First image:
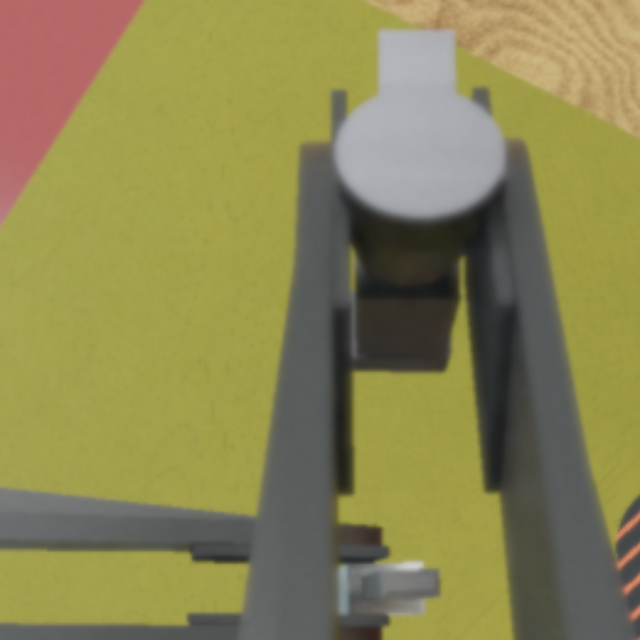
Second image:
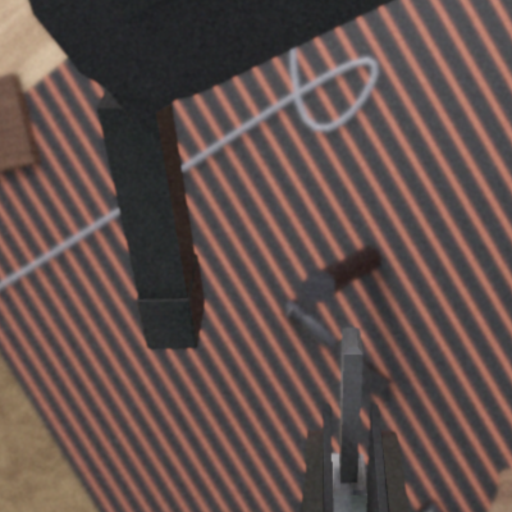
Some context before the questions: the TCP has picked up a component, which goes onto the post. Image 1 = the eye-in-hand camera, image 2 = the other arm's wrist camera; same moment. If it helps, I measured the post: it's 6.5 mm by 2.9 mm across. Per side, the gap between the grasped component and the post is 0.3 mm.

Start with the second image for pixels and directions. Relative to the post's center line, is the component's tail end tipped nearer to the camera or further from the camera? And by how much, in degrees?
4.3 degrees nearer
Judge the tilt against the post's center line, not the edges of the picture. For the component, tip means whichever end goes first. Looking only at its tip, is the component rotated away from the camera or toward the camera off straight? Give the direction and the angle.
Away from the camera, 4.3°
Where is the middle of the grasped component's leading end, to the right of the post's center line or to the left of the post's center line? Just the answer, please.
Left
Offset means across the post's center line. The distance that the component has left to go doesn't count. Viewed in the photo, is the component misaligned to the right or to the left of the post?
Left
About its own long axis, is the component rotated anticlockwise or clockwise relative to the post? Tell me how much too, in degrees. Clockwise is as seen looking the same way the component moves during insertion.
1.3 degrees clockwise
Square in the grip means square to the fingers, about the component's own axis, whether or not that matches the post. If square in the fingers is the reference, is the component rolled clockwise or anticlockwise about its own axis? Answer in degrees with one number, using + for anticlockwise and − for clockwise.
-1.3
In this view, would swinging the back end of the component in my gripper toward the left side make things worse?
Yes
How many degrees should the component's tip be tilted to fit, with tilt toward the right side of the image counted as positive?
-1.6°
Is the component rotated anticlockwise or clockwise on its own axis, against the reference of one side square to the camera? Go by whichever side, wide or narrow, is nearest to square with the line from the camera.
Clockwise
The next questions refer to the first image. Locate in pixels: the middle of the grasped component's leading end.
(398, 340)
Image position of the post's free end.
(411, 583)
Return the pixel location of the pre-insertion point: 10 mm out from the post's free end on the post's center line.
(421, 580)
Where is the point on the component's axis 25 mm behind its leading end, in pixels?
(404, 290)
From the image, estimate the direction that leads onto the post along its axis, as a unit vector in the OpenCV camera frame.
[-0.07, 0.37, 0.93]
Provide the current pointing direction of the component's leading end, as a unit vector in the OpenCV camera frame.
[0.01, 0.39, 0.92]
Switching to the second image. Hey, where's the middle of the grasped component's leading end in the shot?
(177, 325)
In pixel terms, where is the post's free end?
(352, 337)
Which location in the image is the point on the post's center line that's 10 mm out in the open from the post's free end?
(354, 281)
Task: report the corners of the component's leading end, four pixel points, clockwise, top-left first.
(157, 302), (205, 301), (197, 350), (146, 351)
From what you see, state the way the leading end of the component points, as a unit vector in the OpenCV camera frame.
[0.02, 0.74, 0.67]
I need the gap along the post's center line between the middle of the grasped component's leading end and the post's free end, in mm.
3.4
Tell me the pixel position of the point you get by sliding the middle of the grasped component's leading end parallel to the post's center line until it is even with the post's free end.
(179, 343)
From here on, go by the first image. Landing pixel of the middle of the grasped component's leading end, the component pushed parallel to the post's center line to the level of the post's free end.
(395, 345)
